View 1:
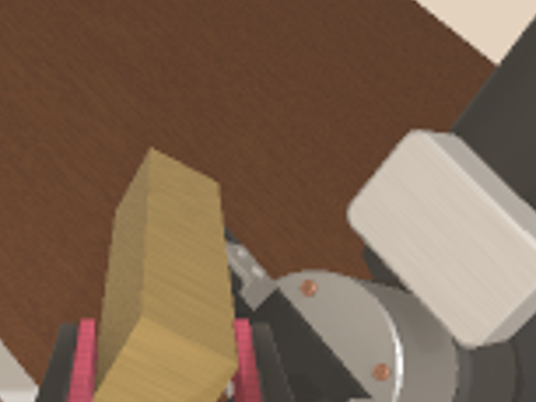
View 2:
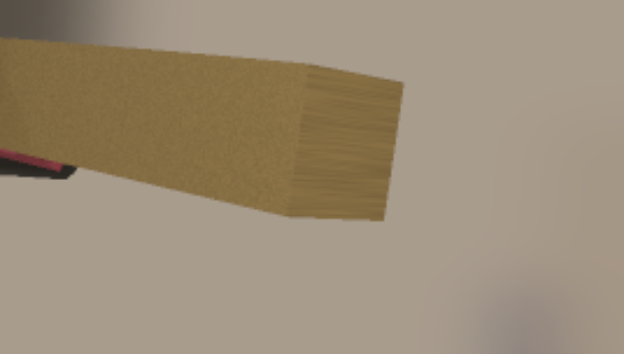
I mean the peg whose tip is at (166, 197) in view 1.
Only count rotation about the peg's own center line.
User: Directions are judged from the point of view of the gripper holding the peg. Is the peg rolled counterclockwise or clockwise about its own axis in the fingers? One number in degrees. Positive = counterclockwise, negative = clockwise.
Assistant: -28
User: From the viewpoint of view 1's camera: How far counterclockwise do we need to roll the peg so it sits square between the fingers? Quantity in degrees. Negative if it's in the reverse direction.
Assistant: 28
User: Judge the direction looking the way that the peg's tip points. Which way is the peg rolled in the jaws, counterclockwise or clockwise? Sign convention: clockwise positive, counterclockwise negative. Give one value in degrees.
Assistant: 28
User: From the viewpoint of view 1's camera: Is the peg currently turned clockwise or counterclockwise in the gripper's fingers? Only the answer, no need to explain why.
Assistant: Clockwise
